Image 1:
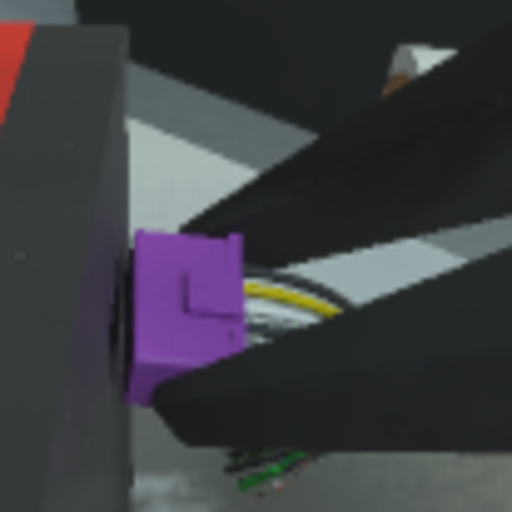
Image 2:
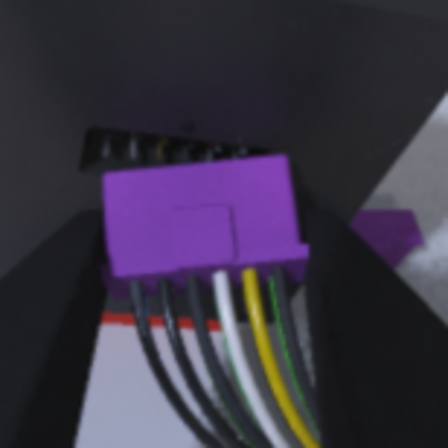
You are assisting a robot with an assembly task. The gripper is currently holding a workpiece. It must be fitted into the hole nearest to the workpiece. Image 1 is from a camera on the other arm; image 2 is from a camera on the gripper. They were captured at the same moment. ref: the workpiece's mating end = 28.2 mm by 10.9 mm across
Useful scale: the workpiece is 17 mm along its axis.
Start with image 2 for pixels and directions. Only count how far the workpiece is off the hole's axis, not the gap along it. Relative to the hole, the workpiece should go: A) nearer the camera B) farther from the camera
A
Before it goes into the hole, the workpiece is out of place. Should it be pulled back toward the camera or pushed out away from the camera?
Pulled back
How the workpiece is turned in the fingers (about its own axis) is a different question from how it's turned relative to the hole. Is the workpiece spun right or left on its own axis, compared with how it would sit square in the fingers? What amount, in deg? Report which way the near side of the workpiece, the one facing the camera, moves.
1° right
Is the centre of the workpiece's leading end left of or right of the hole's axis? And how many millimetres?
3.1 mm right
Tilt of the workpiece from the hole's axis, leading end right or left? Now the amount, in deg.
3° left
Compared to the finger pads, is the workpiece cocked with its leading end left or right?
left
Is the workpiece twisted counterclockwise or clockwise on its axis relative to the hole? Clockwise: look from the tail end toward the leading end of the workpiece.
counterclockwise
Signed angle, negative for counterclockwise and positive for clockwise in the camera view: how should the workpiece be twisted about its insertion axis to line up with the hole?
17°
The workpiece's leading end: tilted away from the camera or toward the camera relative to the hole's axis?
toward
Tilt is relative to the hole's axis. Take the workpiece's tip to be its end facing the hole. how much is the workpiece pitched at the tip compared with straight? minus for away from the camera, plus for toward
+11°
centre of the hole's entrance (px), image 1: (116, 316)
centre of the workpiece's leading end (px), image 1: (128, 314)
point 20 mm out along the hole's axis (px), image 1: (249, 317)
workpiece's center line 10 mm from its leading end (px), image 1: (193, 321)
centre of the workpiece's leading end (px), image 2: (196, 178)
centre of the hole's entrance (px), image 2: (175, 161)
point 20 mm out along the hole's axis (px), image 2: (179, 273)
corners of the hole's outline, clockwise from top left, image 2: (87, 125), (275, 149), (252, 192), (77, 172)
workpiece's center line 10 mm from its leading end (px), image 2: (202, 237)
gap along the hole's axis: 1.6 mm
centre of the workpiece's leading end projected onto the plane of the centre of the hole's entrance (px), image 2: (195, 170)
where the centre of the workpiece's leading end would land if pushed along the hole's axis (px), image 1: (118, 314)
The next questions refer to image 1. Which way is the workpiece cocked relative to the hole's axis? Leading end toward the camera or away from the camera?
toward
